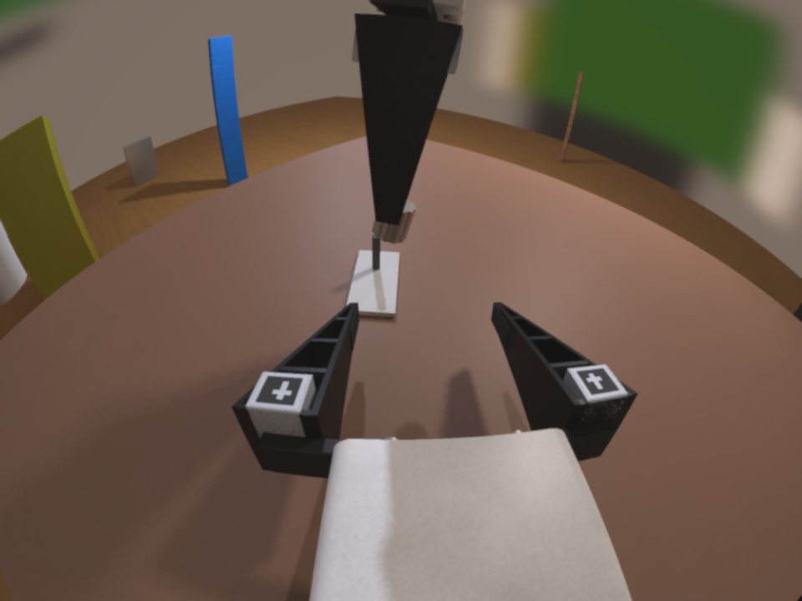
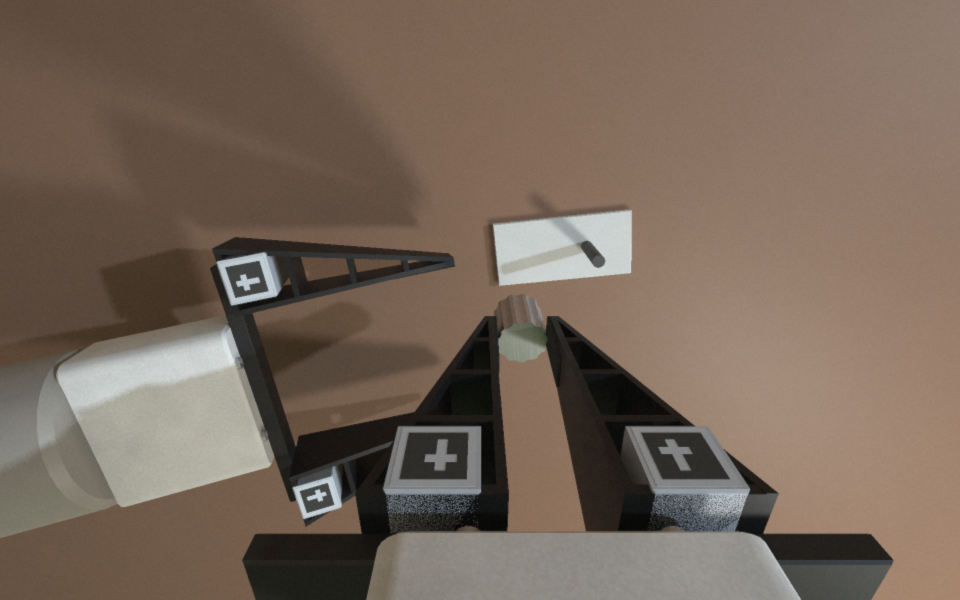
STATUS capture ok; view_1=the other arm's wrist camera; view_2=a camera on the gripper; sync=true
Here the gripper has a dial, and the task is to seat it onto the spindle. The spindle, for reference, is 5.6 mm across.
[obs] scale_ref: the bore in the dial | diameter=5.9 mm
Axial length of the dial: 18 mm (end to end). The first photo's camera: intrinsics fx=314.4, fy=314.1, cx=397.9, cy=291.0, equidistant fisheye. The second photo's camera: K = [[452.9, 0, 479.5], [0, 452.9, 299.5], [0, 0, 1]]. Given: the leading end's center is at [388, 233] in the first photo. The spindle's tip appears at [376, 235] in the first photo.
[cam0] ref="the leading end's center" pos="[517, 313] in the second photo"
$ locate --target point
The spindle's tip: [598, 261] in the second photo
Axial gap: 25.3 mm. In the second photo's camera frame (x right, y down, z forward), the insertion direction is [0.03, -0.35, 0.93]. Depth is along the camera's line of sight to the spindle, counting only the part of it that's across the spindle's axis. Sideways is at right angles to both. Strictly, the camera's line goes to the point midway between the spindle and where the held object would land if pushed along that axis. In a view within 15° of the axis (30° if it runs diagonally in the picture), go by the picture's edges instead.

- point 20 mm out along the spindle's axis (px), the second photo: [609, 275]
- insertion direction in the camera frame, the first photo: [-0.05, 0.74, 0.67]
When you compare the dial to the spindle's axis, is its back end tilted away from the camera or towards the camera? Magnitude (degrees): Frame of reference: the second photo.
away, 13°
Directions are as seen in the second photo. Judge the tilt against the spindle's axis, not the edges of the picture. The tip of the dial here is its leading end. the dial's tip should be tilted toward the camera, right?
no
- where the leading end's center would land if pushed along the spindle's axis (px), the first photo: [387, 271]
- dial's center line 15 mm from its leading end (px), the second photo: [521, 337]
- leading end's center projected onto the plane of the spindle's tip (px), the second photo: [514, 291]
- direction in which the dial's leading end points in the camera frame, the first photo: [-0.27, 0.73, 0.62]
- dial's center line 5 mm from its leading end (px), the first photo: [391, 225]
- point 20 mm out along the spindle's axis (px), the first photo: [376, 209]
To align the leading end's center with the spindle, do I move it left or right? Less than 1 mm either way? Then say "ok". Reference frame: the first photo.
left
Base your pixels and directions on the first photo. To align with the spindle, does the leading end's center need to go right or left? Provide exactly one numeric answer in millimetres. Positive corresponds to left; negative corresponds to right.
7.3
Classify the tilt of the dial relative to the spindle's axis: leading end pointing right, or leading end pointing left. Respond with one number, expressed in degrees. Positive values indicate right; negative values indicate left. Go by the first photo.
-13
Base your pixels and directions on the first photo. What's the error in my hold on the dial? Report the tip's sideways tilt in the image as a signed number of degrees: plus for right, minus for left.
-13°
